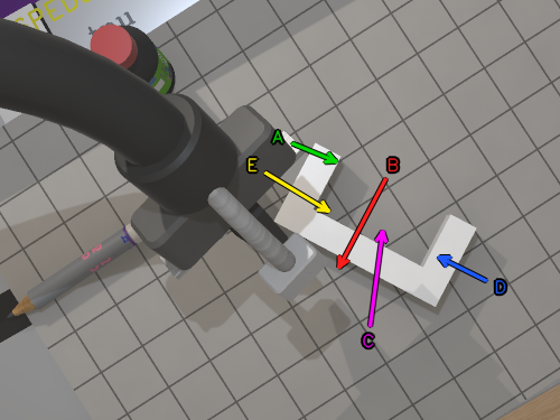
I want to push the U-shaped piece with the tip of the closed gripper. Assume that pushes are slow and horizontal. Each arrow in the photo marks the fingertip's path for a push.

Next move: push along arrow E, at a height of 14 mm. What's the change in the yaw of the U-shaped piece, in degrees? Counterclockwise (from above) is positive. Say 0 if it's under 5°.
0
